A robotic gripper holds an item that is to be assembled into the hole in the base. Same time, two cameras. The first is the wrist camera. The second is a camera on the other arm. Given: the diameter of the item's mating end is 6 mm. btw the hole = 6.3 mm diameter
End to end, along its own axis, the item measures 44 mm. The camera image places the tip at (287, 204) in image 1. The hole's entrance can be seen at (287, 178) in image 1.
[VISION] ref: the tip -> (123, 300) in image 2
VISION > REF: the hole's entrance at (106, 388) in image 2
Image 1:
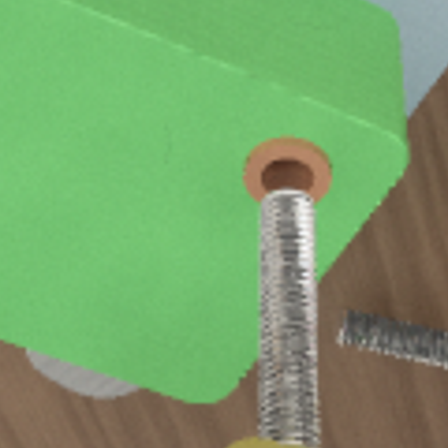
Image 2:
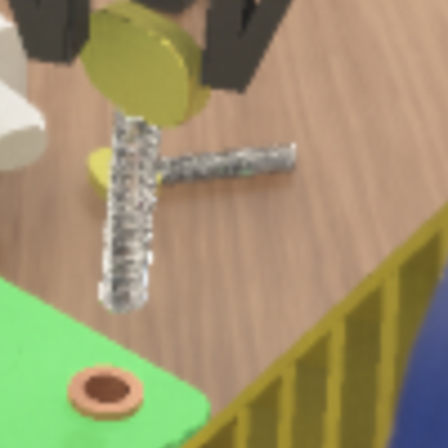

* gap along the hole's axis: 10.6 mm
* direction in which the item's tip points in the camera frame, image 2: [-0.07, 0.66, 0.75]
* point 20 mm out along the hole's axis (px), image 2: (116, 264)
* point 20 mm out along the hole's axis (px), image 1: (284, 305)
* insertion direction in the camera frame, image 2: [-0.08, 0.74, 0.67]
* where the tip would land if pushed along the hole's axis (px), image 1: (289, 140)
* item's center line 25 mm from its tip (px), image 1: (288, 401)
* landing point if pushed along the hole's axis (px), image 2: (117, 363)

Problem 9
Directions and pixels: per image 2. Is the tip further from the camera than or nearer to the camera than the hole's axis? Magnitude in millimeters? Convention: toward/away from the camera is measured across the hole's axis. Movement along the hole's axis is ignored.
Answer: further, 5.8 mm

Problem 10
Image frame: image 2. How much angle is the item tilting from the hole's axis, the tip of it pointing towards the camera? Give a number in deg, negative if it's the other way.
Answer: -7

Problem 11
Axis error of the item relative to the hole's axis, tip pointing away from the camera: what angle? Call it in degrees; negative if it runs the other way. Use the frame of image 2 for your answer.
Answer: 7
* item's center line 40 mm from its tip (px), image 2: (144, 45)

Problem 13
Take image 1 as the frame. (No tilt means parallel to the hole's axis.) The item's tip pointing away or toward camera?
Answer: toward

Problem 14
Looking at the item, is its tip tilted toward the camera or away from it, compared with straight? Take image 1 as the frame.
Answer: toward
